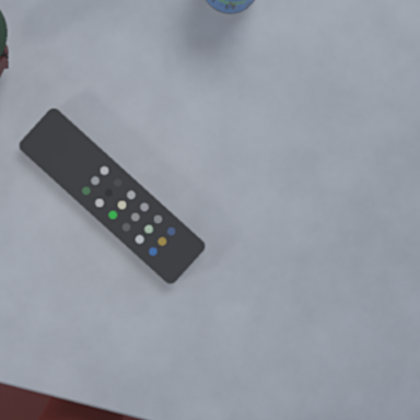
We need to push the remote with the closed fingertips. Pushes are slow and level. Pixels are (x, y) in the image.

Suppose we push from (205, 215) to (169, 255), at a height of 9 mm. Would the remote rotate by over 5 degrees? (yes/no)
yes
